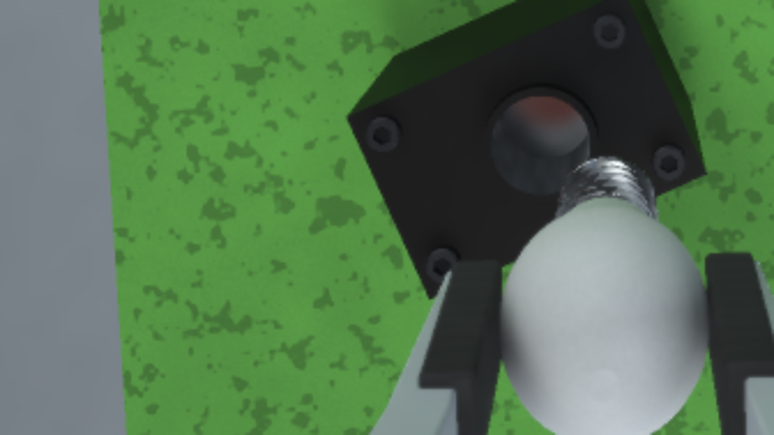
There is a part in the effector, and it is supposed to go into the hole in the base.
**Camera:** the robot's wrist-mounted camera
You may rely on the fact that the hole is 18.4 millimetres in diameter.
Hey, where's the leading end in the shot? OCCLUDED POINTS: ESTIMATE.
(607, 203)
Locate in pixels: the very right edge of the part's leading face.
(652, 207)
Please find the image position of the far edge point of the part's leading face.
(602, 248)
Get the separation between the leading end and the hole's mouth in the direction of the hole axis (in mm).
16.3 mm
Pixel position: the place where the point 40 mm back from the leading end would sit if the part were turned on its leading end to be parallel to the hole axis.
(604, 341)
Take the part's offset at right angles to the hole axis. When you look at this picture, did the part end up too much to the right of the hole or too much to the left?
right
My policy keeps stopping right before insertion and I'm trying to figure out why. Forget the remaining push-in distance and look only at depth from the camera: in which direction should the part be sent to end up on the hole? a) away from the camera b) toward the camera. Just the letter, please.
b
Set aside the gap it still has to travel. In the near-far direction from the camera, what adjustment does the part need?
Move it nearer the camera.
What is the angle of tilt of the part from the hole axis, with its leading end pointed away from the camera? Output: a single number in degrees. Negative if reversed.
0
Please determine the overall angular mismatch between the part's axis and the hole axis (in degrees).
0°
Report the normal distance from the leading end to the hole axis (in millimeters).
13.1 mm
